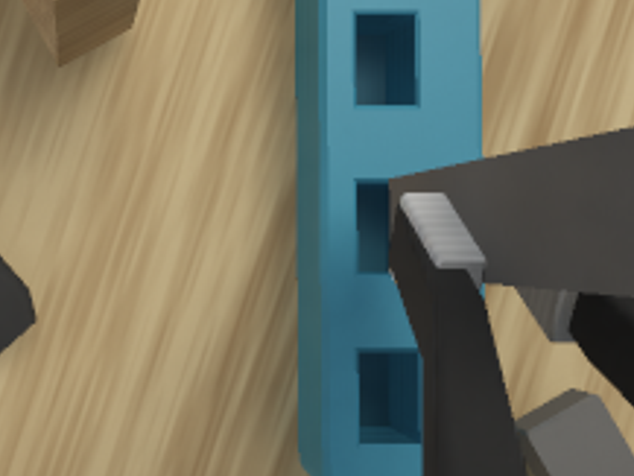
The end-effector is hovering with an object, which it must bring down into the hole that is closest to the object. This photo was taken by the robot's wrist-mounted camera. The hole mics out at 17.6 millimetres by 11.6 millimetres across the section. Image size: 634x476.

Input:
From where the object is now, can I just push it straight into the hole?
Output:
Yes. It's lined up and straight, so slide it straight in.
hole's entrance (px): [388, 227]
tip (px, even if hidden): [419, 226]
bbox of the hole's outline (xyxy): [357, 182, 419, 273]
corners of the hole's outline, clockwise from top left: [357, 182], [418, 182], [419, 273], [358, 273]
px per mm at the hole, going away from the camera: 5.2
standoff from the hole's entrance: 19.1 mm
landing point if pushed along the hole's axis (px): [387, 228]
